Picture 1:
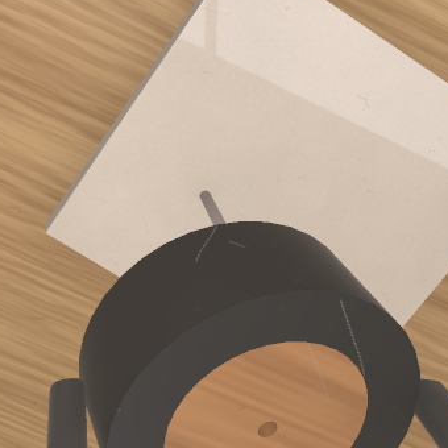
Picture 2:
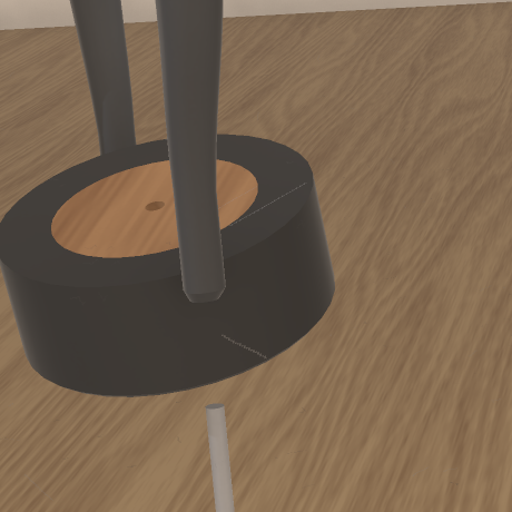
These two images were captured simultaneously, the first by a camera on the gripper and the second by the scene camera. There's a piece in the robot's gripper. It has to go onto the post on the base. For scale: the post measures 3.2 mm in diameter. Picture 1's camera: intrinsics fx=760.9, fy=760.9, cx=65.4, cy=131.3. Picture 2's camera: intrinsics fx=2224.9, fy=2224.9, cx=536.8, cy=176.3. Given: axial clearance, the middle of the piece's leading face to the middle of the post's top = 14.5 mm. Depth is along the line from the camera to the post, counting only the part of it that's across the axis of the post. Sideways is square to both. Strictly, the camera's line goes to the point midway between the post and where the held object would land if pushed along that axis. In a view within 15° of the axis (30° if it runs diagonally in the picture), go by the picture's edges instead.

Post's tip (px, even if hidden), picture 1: (258, 299)
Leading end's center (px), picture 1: (218, 344)
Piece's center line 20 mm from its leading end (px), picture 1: (263, 422)
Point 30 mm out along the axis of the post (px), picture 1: (299, 381)
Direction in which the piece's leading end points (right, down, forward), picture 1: [-0.20, -0.40, 0.89]
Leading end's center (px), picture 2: (181, 313)
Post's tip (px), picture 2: (214, 406)
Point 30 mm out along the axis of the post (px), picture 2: (198, 238)
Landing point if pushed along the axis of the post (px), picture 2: (189, 392)
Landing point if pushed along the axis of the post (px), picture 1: (206, 308)
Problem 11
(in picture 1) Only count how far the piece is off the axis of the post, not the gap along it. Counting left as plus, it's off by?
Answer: 10.7 mm
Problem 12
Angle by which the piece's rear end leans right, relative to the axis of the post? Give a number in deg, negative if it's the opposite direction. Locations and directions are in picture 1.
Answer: 7
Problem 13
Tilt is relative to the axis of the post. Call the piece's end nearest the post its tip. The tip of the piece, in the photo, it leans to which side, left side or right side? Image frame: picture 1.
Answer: left
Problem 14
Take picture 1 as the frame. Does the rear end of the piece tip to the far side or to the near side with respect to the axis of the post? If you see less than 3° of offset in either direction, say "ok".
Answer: Far side
